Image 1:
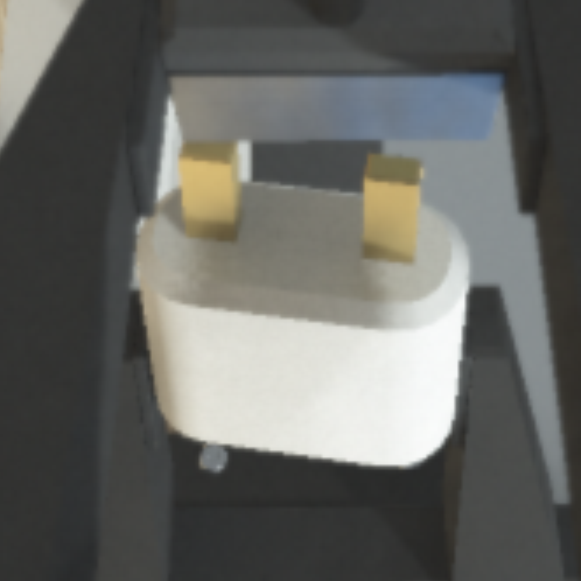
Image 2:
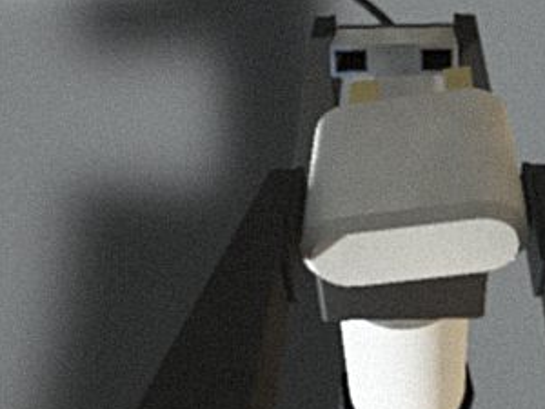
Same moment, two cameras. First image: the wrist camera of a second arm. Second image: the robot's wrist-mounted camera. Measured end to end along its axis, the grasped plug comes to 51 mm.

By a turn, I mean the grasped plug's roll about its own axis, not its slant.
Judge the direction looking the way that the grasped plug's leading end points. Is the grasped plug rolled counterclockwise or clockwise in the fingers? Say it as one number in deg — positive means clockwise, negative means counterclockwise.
-9
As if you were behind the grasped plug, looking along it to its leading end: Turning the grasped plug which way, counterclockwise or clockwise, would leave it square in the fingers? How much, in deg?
9 degrees clockwise
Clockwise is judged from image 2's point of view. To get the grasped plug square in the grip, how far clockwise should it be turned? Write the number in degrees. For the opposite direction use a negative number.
9
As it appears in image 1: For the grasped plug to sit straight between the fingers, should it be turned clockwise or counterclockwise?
counterclockwise
